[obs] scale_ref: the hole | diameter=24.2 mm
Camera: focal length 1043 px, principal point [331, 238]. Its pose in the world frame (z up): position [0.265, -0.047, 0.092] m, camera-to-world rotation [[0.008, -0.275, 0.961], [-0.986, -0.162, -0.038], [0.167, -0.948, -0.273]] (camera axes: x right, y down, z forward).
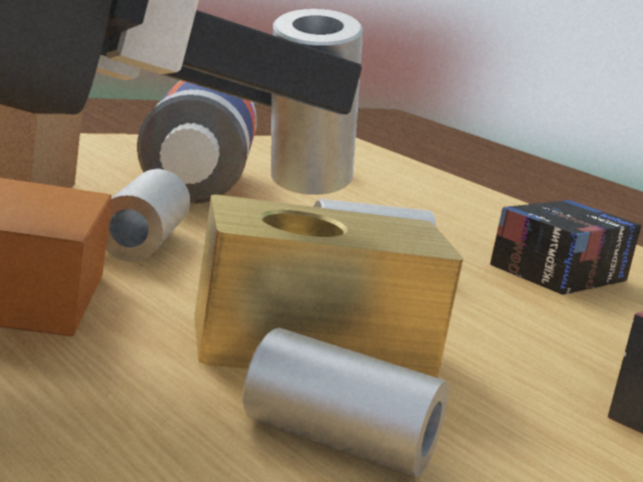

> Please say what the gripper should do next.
Tilt the held tube's top 6° right and 18° away from the camera, pivoting on its tip. Then push it straight in.

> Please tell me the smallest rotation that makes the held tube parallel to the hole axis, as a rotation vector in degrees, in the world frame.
[6, 17, 0]

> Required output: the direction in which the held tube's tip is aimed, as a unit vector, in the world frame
[0.30, -0.11, -0.95]
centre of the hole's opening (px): [303, 222]
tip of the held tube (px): [311, 173]
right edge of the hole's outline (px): [344, 229]
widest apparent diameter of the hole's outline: 82 px
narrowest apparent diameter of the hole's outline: 22 px
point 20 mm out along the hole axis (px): [314, 156]
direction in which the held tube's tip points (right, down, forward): [-0.05, 0.83, 0.55]
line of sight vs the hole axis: 75°

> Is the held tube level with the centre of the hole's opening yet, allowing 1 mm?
no
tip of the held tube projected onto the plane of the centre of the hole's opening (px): [303, 222]
